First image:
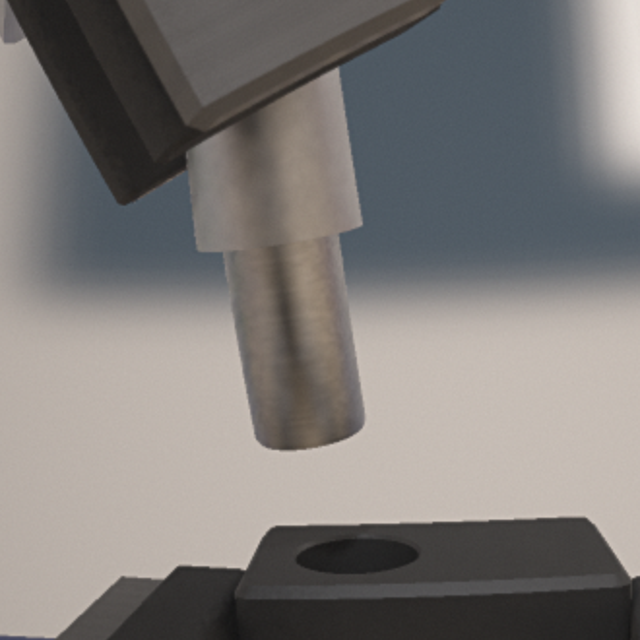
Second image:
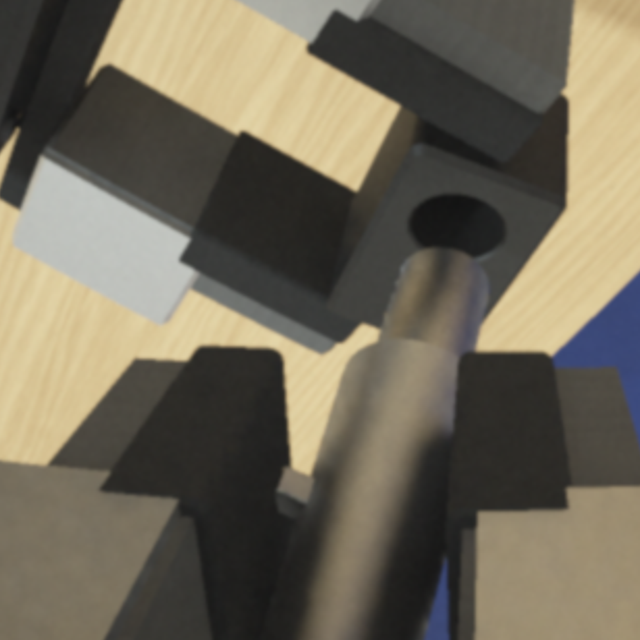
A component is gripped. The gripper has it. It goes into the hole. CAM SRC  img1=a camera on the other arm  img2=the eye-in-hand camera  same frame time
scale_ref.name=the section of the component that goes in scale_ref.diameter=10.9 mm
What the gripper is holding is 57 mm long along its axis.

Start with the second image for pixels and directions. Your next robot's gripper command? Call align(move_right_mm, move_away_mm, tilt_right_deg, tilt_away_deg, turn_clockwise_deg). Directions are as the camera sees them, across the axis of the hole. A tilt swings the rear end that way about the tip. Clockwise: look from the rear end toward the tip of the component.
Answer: align(0.6, 4.1, 5, 8, 0)

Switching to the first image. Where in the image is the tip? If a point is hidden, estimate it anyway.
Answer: (311, 431)

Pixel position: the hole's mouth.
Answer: (356, 552)

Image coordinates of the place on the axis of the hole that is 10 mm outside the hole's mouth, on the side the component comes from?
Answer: (352, 455)

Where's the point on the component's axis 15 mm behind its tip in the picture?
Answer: (285, 277)

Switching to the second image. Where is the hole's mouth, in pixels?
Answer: (456, 229)

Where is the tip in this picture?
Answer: (445, 281)

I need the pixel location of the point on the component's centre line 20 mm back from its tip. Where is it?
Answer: (411, 399)

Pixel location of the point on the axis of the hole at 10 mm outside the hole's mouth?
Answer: (449, 286)

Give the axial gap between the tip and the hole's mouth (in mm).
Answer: 12.8

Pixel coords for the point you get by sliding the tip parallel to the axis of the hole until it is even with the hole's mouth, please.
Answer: (455, 207)

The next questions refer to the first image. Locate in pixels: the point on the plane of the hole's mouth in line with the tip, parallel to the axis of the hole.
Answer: (318, 559)
